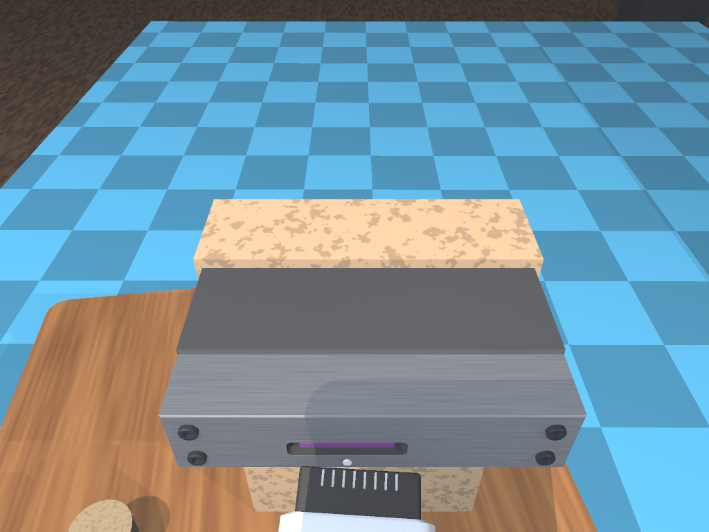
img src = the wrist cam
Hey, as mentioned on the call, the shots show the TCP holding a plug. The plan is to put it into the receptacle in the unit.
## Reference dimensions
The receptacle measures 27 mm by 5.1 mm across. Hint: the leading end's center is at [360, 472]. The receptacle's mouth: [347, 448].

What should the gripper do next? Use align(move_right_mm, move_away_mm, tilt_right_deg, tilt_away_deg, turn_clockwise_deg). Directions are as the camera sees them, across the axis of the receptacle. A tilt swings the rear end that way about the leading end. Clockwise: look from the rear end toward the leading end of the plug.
align(-2.9, -3.2, 4, -14, 0)
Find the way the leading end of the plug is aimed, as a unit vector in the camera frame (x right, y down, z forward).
[0.06, -0.81, 0.58]
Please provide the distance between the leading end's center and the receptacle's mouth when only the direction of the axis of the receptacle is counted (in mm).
3.8 mm
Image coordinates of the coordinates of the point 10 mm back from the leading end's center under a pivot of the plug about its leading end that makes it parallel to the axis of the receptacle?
[360, 516]
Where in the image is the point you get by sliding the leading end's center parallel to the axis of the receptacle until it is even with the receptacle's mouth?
[359, 456]
